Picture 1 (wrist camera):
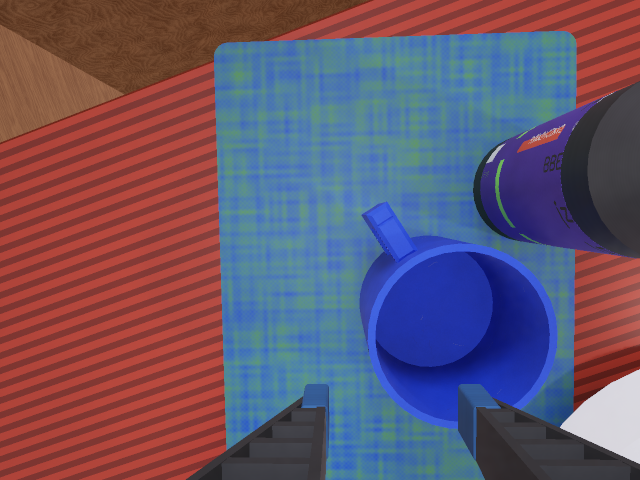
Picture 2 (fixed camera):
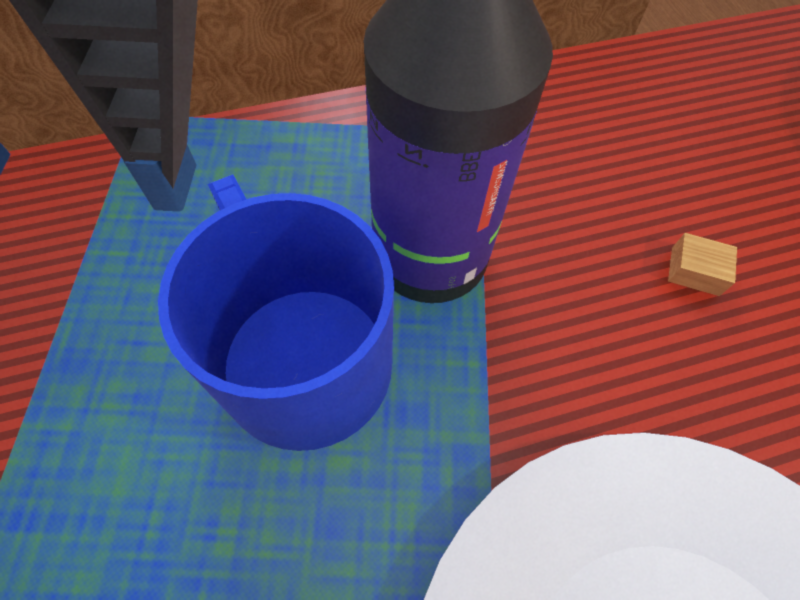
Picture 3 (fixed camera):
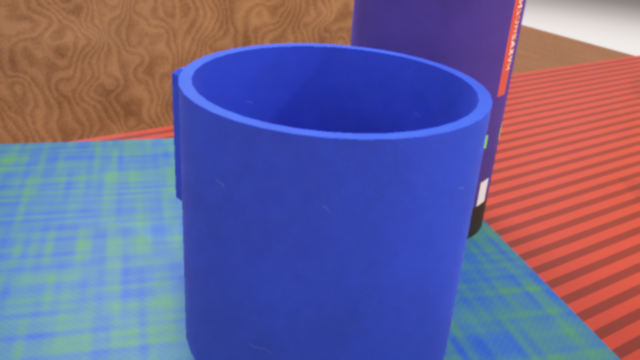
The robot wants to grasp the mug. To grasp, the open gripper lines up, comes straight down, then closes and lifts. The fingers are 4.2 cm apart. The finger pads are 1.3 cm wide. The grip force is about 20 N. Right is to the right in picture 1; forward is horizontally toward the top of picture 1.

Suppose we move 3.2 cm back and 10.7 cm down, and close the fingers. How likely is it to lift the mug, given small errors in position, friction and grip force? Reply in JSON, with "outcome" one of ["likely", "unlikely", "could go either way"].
{"outcome": "unlikely"}

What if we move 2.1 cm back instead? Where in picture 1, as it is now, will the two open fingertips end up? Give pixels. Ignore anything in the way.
[329, 470] and [456, 471]

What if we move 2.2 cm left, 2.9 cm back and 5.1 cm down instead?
[280, 422] and [375, 423]

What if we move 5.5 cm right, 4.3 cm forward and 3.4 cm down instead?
[470, 266] and [579, 265]

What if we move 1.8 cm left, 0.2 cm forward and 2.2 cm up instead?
[264, 432] and [413, 433]

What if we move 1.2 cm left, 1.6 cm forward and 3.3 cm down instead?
[300, 334] and [406, 333]

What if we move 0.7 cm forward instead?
[329, 386] and [458, 386]

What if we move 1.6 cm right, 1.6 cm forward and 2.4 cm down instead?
[373, 340] and [486, 340]

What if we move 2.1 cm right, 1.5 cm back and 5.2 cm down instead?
[378, 394] and [474, 394]
